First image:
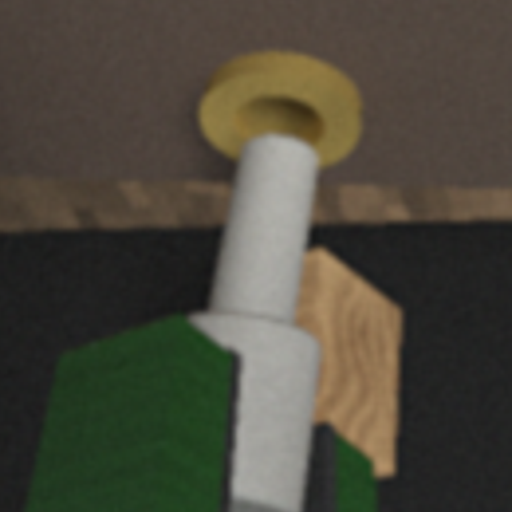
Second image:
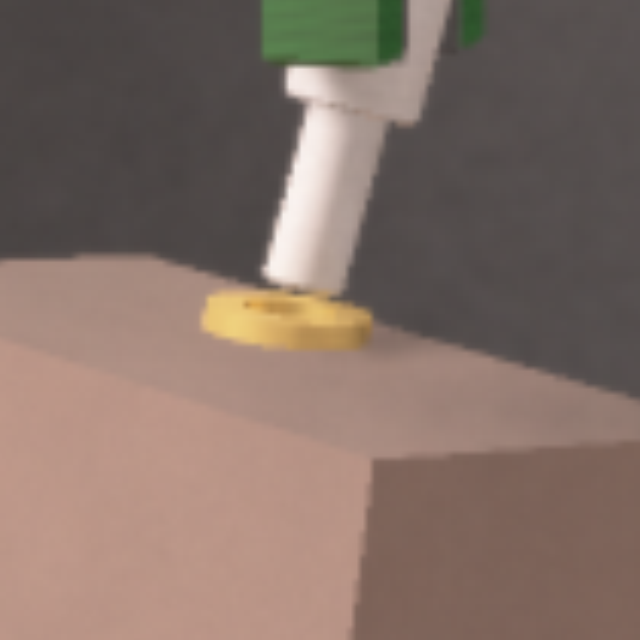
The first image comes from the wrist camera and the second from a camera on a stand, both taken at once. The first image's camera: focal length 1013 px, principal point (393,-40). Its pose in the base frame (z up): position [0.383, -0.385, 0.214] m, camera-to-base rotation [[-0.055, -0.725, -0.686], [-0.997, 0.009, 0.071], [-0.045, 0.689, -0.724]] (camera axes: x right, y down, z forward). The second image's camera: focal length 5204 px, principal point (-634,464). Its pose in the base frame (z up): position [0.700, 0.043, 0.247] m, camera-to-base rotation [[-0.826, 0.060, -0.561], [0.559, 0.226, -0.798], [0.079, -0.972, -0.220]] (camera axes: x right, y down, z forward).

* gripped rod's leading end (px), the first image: (280,150)
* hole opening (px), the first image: (279,124)
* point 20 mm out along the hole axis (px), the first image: (254,287)
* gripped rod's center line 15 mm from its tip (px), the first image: (258,279)
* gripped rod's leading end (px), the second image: (302,287)
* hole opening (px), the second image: (289,308)
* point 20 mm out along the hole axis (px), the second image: (311,132)
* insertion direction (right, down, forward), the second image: [-0.08, 0.97, 0.22]
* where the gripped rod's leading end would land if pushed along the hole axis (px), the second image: (299,307)
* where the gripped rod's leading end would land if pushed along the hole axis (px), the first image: (283,133)
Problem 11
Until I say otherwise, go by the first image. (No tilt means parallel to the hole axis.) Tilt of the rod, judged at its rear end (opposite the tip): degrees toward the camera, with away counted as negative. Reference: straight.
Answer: -8.6°
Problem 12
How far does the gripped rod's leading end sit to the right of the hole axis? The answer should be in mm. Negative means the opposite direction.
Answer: 0.5
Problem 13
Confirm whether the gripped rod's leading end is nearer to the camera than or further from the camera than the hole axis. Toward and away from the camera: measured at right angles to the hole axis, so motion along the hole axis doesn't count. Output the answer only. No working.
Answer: further
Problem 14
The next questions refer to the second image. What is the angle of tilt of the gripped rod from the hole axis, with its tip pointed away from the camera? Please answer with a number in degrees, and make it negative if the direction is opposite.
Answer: -3.7
